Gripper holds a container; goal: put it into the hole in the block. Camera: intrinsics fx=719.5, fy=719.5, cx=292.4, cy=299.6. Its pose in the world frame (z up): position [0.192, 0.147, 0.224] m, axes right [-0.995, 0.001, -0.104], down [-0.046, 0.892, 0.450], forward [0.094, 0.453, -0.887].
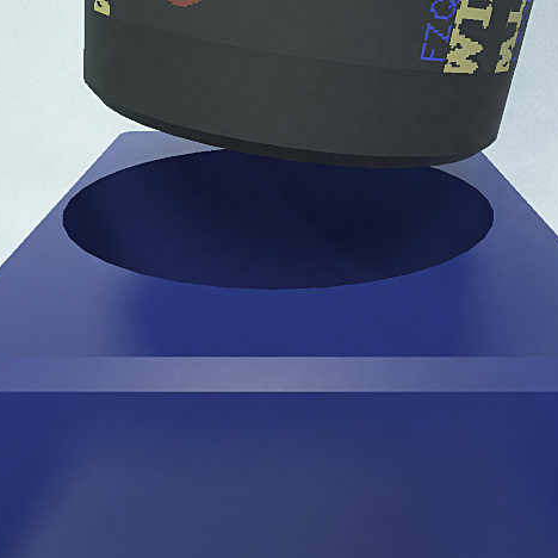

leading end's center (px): (291, 109)
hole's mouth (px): (279, 199)
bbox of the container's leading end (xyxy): [99, 70, 478, 167]
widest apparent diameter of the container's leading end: 383 px
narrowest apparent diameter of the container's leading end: 81 px
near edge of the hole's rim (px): (277, 289)
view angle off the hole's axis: 72 degrees
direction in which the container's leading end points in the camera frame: [-0.14, 0.89, 0.44]
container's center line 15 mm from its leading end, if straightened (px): (291, 4)
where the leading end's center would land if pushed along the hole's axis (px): (291, 188)
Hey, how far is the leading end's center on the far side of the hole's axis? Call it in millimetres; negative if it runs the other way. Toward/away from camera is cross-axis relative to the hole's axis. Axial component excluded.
5.5
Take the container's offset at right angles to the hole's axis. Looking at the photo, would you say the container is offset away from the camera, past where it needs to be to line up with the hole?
Yes
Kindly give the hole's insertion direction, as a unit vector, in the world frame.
[0.00, 1.00, 0.01]
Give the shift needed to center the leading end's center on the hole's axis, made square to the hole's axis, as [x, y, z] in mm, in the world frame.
[1.4, 0.0, 5.7]
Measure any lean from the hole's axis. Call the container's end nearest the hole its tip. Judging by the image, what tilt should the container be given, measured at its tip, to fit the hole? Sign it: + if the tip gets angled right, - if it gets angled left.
8°
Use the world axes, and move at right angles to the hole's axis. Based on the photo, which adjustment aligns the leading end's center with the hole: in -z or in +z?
+z
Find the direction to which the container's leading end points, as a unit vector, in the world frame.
[0.14, 0.99, 0.02]
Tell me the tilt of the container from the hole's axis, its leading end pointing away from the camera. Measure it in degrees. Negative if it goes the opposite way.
0
